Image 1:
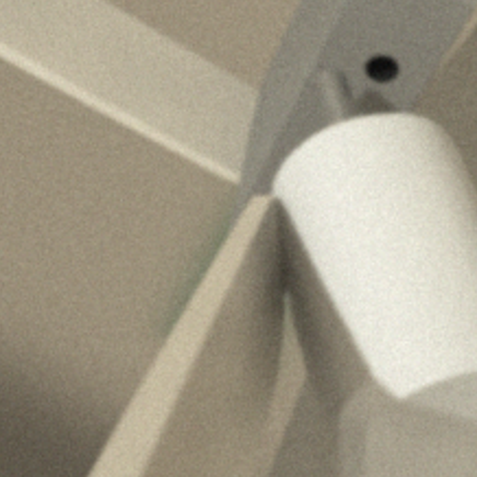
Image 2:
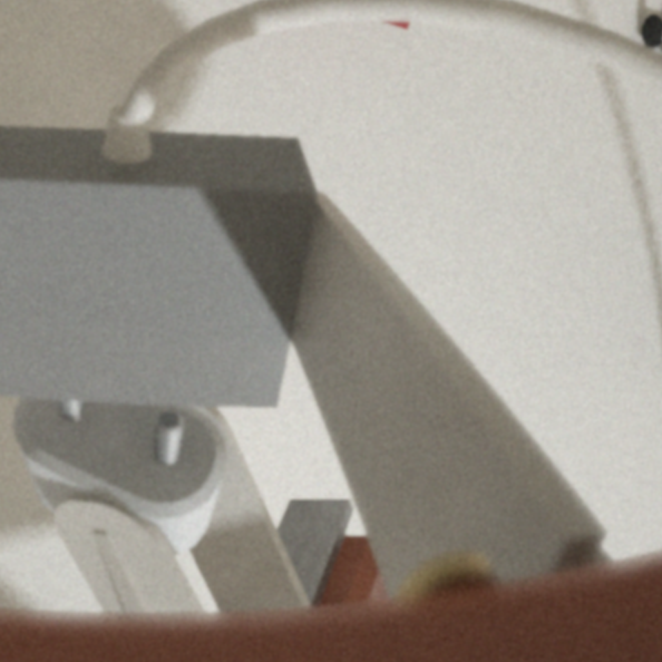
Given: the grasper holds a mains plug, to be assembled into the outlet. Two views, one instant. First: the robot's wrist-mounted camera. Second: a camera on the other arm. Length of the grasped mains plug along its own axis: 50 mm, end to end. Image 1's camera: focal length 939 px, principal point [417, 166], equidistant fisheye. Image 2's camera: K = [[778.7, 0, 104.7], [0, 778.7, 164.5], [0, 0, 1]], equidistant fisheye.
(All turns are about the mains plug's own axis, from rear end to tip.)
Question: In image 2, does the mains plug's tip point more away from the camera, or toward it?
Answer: toward
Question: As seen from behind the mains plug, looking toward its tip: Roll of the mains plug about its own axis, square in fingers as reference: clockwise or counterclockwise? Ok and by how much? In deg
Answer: clockwise, 1.2 degrees
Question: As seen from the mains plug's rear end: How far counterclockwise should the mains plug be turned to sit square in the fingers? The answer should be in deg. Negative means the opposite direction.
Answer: +1.2
